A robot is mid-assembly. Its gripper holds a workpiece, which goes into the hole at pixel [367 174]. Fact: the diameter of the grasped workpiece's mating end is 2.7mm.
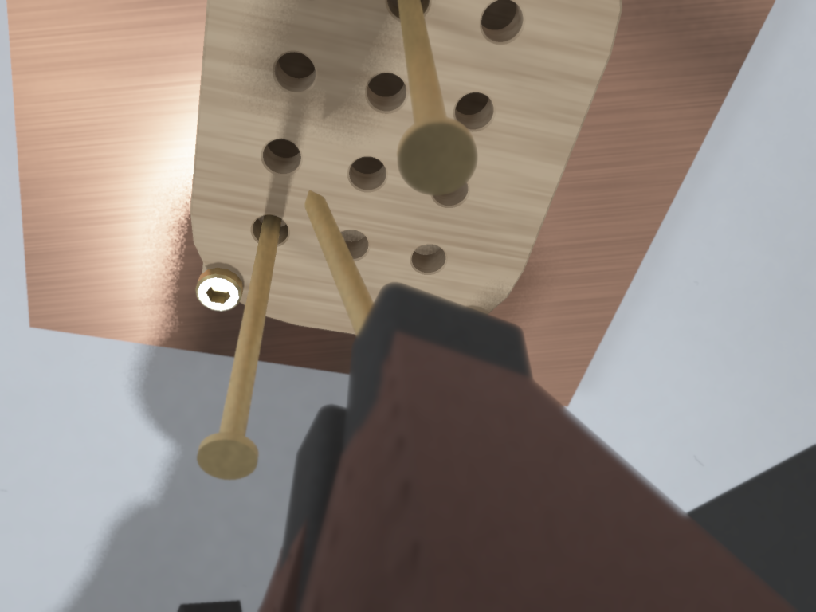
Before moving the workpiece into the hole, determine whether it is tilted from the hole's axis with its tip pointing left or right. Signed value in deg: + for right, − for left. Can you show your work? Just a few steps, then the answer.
Tip at (310, 191)
30 mm back along its center line: (362, 313)
If it were straight, that would be at (292, 341)
The difference has a component of 68.9 px right
At about 10.52 px/mm, that's 68.9 / 10.52 = 6.5 mm
Its tail end leans asin(6.5 / 30) = 13° that way, so its tip points left
=> -13

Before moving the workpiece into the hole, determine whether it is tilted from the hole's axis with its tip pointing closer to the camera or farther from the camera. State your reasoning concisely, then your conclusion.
Tip at (310, 191)
30 mm back along its center line: (362, 313)
If it were straight, that would be at (292, 341)
The difference has a component of 25.2 px closer to the camera
At about 8.18 px/mm, that's 25.2 / 8.18 = 3.1 mm
Its tail end leans asin(3.1 / 30) = 6° that way, so its tip points farther from the camera
=> farther

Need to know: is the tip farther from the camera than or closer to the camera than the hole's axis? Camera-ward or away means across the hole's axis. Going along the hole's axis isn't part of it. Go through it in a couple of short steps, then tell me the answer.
Tip at (310, 191), hole at (367, 174)
Gap along the axis ≈ 9.6 mm
Pushed straight in, it lands at (313, 158)
Its miss has a component of 12.1 px closer to the camera
Scale that way ≈ 6.54 px/mm
Offset = 12.1 / 6.54 = 1.9 mm
=> closer
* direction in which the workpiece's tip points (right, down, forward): [-0.27, -0.51, 0.82]
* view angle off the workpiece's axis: 24°
